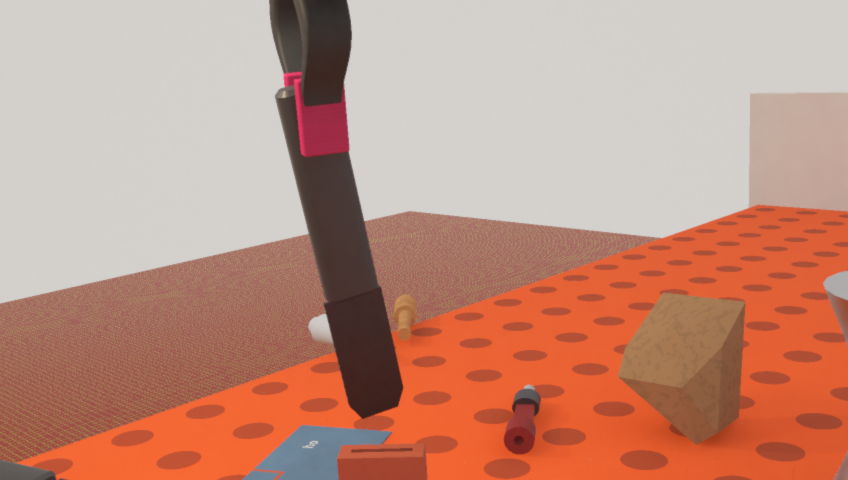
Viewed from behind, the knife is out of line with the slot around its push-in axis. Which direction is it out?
Counterclockwise
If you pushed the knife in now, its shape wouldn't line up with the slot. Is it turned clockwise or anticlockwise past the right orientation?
It's turned anticlockwise past it.
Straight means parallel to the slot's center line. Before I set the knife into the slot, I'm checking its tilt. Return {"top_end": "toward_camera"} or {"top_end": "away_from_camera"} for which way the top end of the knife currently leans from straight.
{"top_end": "toward_camera"}
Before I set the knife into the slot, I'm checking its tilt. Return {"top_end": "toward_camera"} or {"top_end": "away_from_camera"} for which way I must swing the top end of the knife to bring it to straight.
{"top_end": "away_from_camera"}
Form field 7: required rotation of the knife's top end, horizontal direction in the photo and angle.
Right, 8°
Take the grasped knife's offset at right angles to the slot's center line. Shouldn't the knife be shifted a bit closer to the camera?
Yes
